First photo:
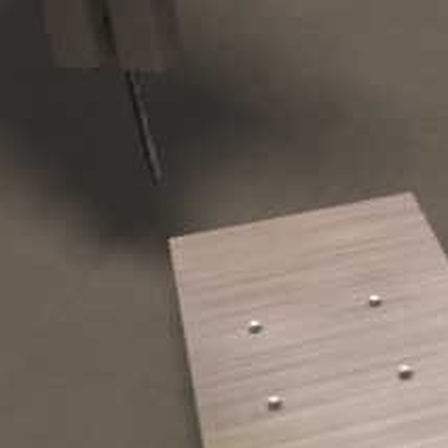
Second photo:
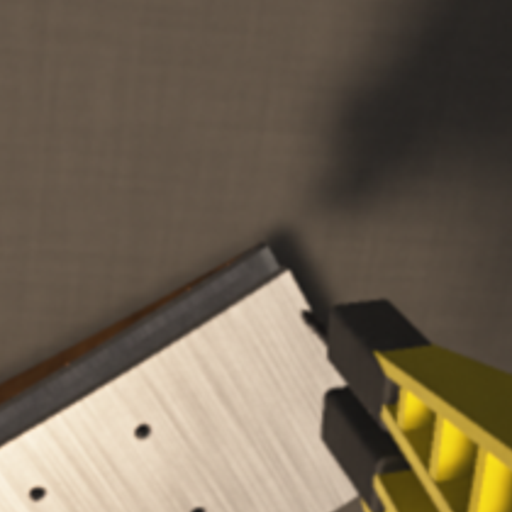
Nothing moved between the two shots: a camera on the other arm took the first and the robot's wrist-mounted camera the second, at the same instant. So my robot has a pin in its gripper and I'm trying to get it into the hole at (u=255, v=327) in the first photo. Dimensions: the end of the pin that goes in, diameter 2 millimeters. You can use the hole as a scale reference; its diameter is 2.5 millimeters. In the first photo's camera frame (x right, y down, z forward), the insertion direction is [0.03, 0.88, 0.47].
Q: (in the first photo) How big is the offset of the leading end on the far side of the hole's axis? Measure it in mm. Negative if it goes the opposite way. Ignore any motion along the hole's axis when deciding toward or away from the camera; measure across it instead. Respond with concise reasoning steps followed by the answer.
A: The first photo: leading end at [158, 186], hole at [255, 327]
The second photo: leading end at [301, 309], hole at [143, 431]
Let g be the gap along the axis, d the offset away from the first photo's camera, and s the offset to the right in the first photo
s ≈ -10.9 mm
In the first photo it looks 26.4 mm out along the axis: 0.81 g + 0.58 d + 0.02 s = 26.4
In the second photo it looks 27.3 mm across the axis (right is positive): 0.99 d + 0.14 s = 27.3
Solving: g = 12.0 mm, d = 29.1 mm
So: 29.1
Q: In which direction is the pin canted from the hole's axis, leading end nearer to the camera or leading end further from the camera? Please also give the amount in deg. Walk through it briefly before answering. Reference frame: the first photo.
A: If it were straight, the pin would be seen about 62° from end-on
It's seen about 63° from end-on
Its rear end leans 63 - 62 = 1° further from the camera, so its leading end points nearer to the camera
So: nearer, 1°
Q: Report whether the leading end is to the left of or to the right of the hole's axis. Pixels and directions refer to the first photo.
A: left
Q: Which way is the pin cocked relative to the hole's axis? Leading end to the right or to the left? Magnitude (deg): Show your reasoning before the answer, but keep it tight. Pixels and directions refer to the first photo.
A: Leading end at [158, 186]
20 mm back along its center line: [132, 79]
If it were straight, that would be at [138, 79]
The difference has a component of 5.3 px to the left
At about 6.47 px/mm, that's 5.3 / 6.47 = 0.8 mm
Its rear end leans asin(0.8 / 20) = 2° that way, so its leading end points to the right
So: right, 2°
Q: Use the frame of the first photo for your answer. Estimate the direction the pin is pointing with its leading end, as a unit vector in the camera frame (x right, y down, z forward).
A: [0.08, 0.88, 0.46]
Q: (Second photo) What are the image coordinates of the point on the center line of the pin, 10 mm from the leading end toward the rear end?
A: [325, 335]
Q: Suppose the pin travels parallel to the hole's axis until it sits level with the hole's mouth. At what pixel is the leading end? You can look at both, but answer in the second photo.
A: [275, 279]
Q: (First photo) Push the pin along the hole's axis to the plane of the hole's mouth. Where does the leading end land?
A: [170, 245]
